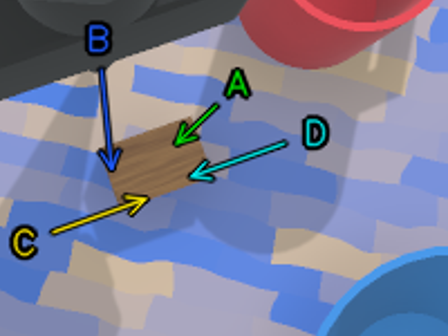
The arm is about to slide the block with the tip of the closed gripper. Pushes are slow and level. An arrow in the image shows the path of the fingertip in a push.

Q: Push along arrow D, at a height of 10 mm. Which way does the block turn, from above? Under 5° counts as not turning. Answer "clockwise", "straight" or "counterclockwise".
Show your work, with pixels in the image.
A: The push goes from [284, 143] to [192, 176].
In the image, it goes mostly left.
The center of mass is at [154, 163].
The push's line passes below the center of mass.
Pushing left, below the center of mass, turns it clockwise.
Answer: clockwise
